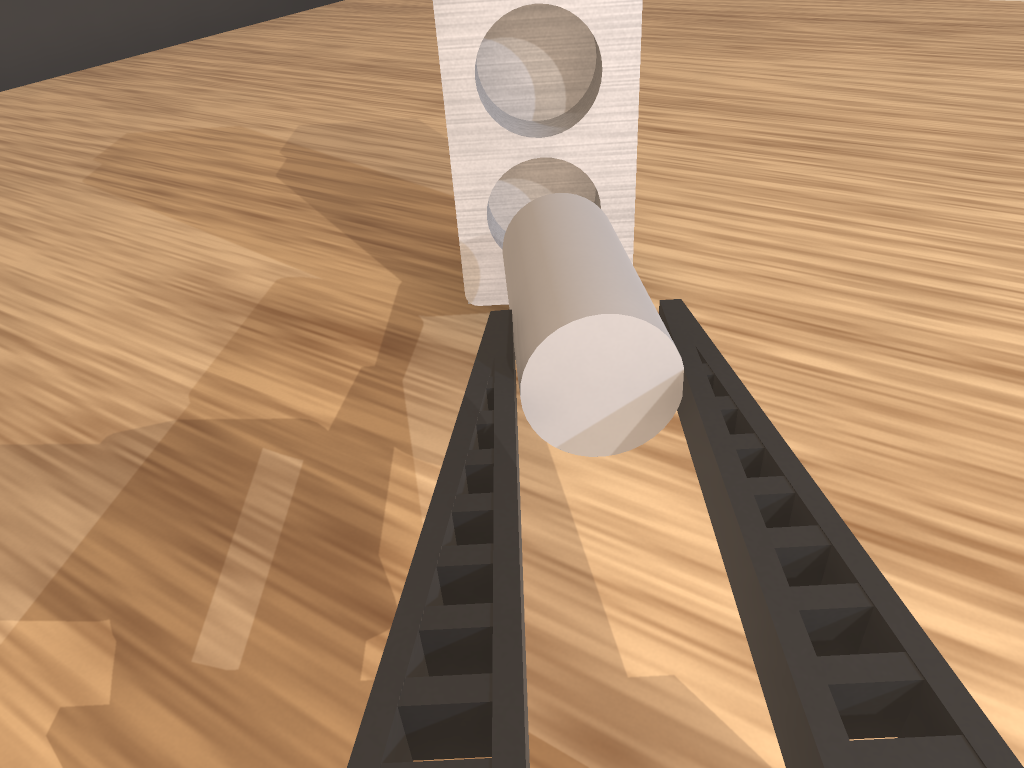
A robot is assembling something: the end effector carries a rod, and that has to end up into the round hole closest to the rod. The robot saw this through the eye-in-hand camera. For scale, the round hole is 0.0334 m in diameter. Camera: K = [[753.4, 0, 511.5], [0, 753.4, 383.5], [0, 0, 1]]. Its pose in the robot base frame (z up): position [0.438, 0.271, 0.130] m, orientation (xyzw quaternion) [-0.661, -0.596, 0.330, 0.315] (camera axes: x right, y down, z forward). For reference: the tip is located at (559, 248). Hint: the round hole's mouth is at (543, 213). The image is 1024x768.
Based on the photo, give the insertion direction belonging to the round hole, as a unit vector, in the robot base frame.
[-1.00, 0.06, 0.00]
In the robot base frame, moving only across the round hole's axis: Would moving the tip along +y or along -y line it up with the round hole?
-y
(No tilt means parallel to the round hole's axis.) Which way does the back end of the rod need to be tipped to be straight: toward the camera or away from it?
The back end needs to be tipped away from the camera.
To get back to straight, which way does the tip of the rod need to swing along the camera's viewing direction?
Toward the camera
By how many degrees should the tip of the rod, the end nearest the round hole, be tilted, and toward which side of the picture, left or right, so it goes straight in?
3° to the right
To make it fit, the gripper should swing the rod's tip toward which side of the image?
Right
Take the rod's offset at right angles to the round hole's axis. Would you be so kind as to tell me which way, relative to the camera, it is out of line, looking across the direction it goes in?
Toward the camera
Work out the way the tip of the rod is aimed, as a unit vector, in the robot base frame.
[-1.00, 0.01, -0.10]
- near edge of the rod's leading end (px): (551, 193)
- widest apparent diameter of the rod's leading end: 114 px
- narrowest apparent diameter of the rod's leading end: 106 px
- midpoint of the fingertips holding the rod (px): (585, 327)
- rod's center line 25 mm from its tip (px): (570, 287)
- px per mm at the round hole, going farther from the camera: 3.2
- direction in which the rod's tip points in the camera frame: [-0.05, -0.50, 0.86]
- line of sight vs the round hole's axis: 23 degrees
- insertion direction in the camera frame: [-0.01, -0.58, 0.81]
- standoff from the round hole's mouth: 0.0319 m
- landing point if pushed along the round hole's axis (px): (552, 200)
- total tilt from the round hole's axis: 6 degrees
